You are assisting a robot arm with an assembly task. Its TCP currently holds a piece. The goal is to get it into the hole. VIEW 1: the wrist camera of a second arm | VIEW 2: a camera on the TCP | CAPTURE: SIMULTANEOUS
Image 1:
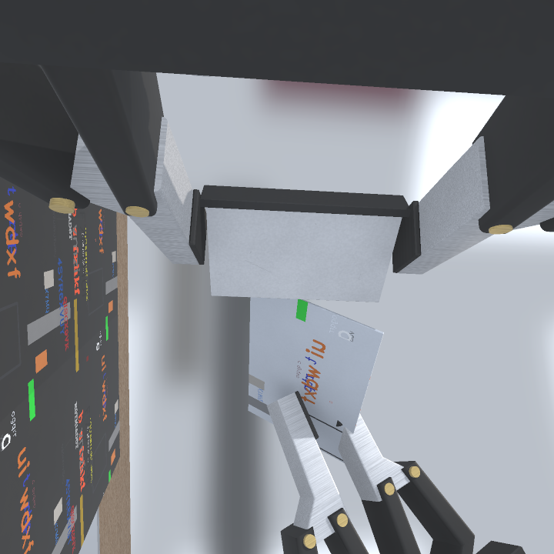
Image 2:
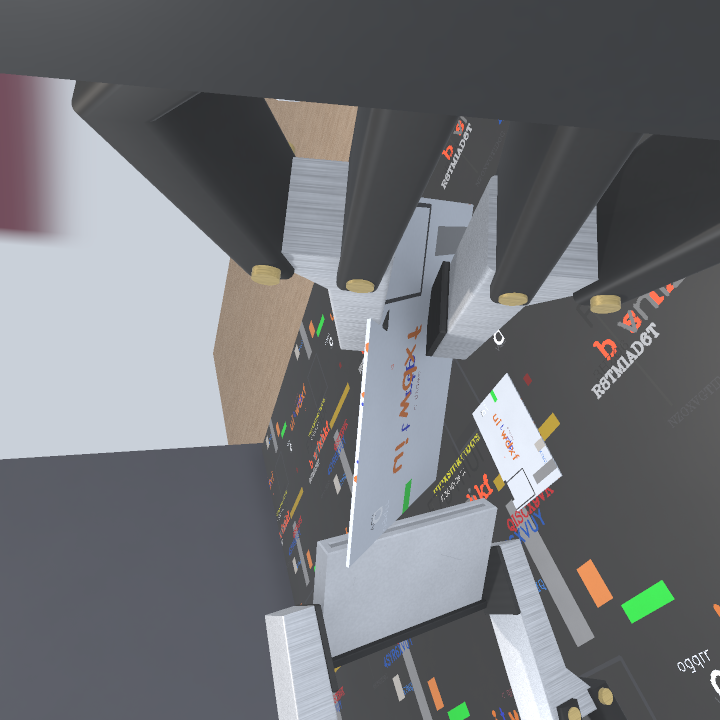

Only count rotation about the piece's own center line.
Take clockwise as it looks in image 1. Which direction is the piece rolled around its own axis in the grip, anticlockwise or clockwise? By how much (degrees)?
30° anticlockwise
